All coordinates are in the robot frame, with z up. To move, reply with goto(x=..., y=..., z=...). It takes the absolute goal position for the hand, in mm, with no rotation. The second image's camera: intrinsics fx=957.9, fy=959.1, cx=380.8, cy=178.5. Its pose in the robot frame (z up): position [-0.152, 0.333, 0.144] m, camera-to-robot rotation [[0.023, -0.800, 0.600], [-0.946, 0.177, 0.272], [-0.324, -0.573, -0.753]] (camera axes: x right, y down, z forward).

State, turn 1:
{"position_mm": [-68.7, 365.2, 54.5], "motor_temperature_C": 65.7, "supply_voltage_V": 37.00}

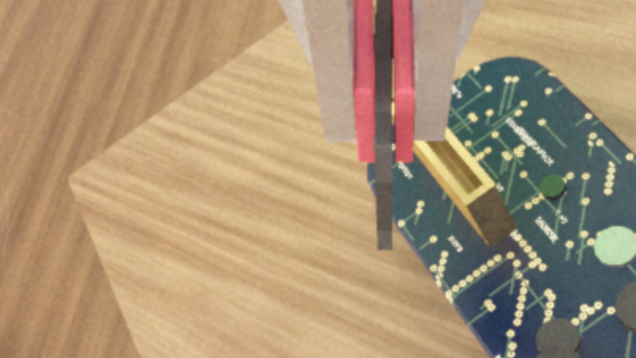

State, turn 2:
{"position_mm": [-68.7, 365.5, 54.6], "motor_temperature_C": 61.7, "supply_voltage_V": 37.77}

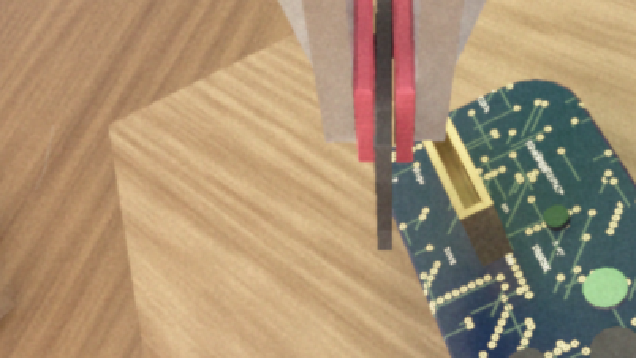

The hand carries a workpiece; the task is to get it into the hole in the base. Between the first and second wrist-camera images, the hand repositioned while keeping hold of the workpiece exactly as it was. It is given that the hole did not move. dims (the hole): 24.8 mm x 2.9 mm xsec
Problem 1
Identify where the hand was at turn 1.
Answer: [-68.7, 365.2, 54.5]

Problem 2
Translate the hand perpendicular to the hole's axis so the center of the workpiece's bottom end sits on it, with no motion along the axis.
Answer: goto(x=-60.0, y=358.1, z=54.6)
